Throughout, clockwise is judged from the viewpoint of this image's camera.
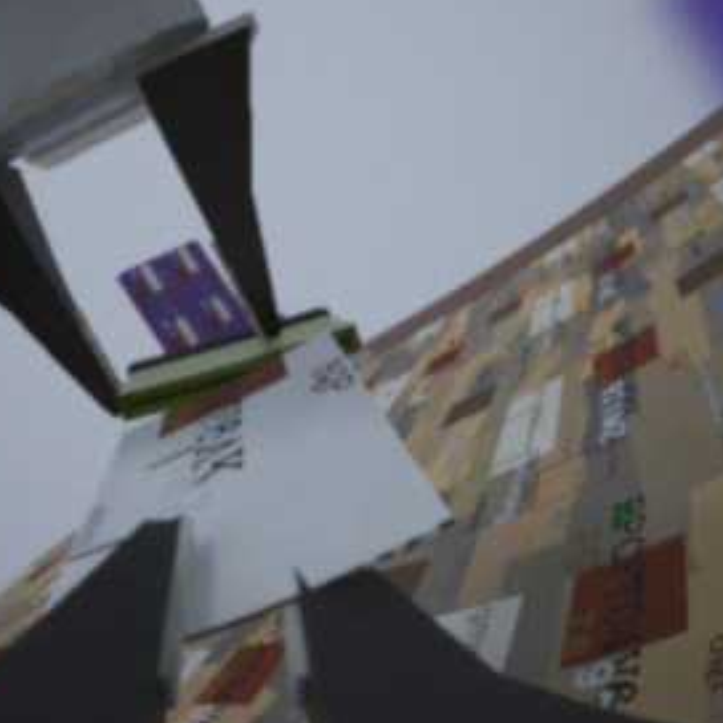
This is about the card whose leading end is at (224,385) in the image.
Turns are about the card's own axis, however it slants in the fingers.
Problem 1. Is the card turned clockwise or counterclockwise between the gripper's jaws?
Counterclockwise
